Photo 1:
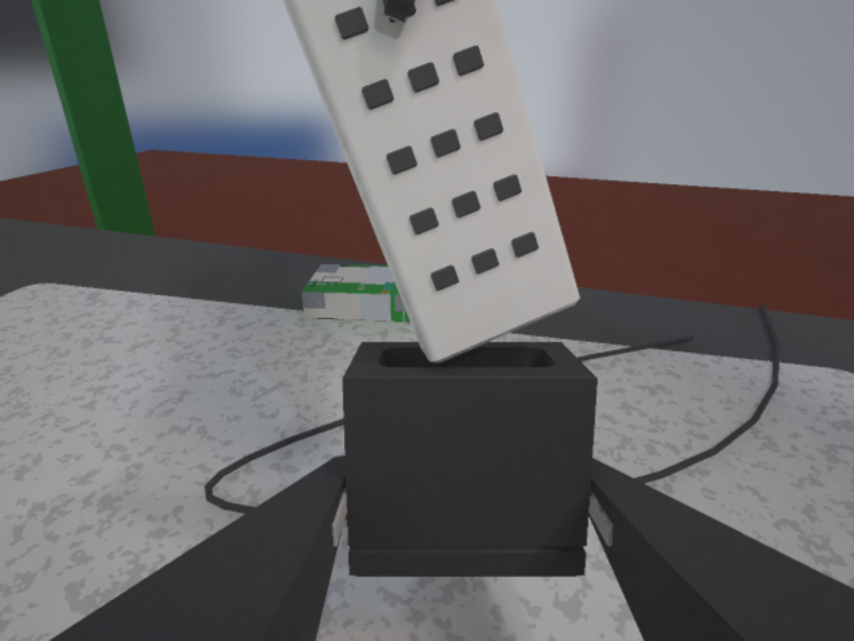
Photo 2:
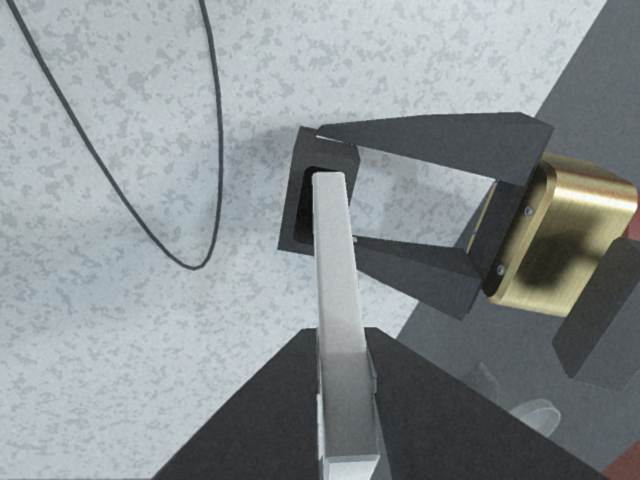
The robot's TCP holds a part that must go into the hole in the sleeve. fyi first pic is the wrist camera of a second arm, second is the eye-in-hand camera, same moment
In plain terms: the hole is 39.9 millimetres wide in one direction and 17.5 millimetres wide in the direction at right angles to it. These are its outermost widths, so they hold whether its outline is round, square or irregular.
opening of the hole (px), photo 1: x=465, y=356
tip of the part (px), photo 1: x=499, y=326
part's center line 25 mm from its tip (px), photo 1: x=463, y=221
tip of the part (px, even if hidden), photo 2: x=327, y=202
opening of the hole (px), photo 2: x=316, y=208
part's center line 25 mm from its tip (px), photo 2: x=331, y=244
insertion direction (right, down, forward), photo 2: [0.01, -0.46, 0.89]
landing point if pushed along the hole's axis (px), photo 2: x=327, y=195
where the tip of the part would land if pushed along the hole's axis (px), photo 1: x=498, y=361
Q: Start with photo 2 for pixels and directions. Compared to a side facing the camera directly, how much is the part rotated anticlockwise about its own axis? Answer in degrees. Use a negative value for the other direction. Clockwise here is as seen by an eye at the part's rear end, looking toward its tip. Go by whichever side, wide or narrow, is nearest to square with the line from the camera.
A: -4
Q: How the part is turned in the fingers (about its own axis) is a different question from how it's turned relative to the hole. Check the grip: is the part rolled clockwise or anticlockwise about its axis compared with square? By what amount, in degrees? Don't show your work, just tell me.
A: 0°
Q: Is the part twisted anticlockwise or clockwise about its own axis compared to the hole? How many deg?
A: 11° anticlockwise
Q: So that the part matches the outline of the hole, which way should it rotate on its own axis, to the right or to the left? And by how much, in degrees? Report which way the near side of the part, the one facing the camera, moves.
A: 11° right
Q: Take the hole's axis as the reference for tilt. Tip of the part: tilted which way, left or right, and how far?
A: 4° to the left
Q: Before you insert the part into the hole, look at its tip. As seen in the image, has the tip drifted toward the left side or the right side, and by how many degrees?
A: The left side, 4 degrees
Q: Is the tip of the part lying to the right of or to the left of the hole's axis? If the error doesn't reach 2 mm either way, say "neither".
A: right
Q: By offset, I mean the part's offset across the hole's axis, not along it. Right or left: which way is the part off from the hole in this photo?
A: It's off to the right.
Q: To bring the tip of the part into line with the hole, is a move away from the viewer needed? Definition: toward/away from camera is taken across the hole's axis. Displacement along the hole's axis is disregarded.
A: yes
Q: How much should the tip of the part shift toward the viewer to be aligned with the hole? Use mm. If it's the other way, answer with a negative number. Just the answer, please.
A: -6.6
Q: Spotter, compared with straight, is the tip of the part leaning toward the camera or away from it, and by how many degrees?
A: Toward the camera, 21°
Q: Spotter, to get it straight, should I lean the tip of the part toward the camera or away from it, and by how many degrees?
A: Away from the camera, 21°
